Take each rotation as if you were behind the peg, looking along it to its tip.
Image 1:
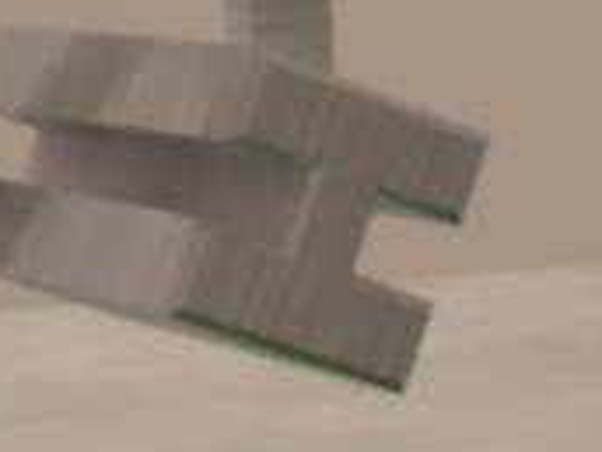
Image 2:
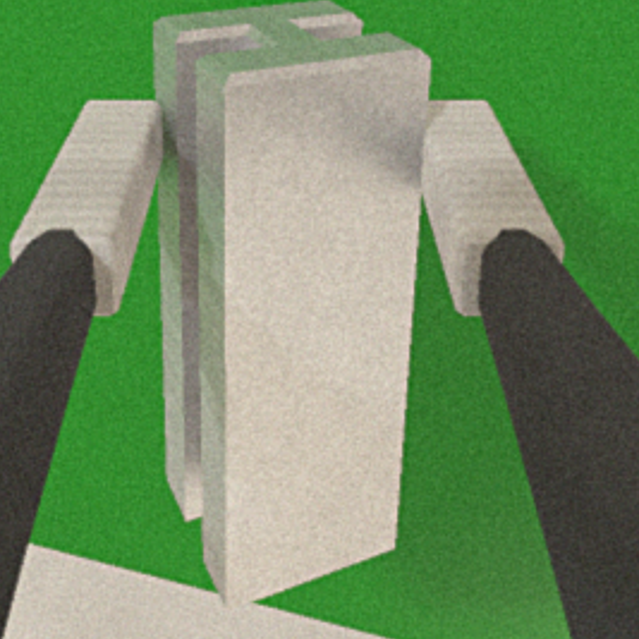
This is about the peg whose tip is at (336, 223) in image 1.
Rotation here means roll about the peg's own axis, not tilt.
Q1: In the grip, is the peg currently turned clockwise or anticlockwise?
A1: anticlockwise
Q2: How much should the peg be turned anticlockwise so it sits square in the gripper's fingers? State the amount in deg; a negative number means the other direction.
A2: -24.6
